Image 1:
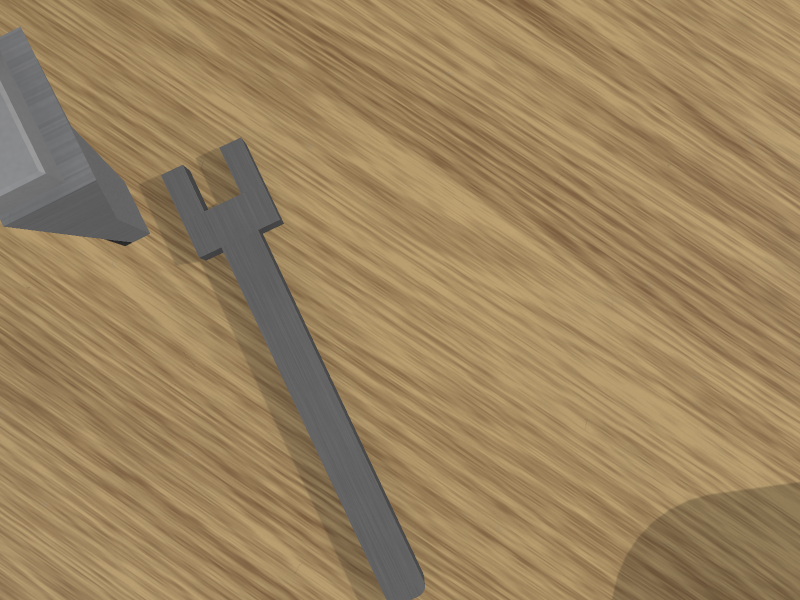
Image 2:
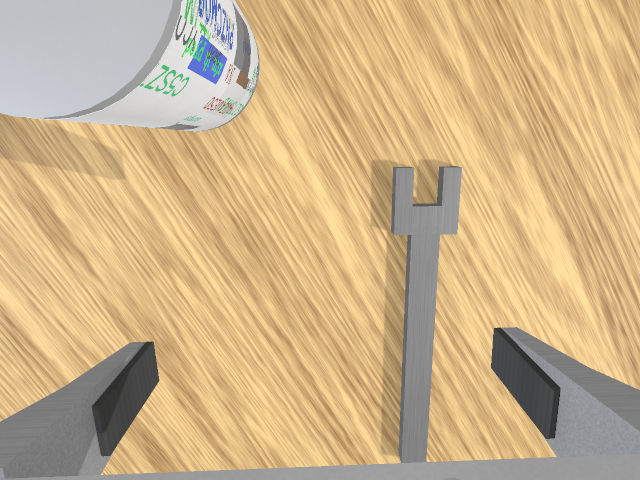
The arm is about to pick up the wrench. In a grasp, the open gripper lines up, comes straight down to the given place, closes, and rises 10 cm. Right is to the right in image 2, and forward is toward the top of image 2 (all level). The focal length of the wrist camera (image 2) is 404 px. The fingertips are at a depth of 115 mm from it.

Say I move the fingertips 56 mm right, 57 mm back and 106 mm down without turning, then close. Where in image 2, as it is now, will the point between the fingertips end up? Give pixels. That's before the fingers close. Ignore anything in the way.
(418, 349)

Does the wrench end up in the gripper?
Yes
